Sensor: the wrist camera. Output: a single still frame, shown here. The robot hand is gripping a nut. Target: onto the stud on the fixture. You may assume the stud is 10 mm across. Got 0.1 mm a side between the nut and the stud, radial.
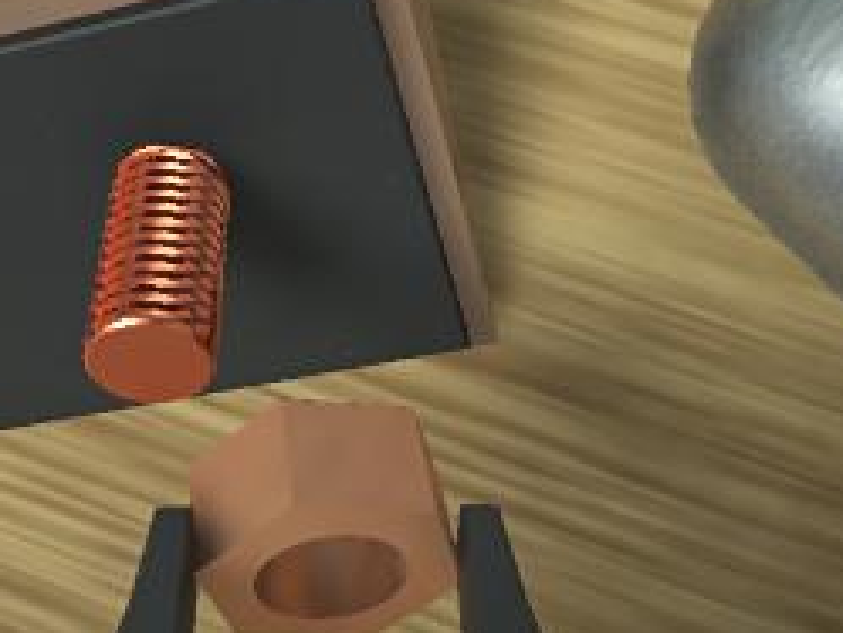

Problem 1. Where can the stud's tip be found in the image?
(149, 364)

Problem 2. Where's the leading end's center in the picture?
(316, 471)

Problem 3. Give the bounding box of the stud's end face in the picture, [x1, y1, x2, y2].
[83, 321, 214, 405]

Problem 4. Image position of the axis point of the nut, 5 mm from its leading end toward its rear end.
(325, 532)

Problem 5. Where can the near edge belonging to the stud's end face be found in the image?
(148, 321)

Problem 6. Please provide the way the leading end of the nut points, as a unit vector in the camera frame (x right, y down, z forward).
[-0.11, -0.68, 0.72]

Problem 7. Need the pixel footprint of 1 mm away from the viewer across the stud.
8.8

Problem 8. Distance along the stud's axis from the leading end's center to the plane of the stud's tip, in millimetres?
6.9 mm

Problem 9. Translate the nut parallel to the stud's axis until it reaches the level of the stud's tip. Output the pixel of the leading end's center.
(316, 393)

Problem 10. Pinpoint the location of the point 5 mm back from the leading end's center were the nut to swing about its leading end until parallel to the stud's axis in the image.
(317, 533)

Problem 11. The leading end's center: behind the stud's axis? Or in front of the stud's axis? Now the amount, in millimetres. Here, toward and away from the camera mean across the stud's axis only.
2.3 mm behind

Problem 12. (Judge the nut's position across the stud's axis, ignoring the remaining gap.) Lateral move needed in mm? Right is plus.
-12.5 mm

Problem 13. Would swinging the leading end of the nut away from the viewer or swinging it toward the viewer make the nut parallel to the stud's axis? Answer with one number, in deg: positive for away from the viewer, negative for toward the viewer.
-0.7

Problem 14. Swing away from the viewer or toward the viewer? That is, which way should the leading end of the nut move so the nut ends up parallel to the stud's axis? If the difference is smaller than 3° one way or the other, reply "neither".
neither
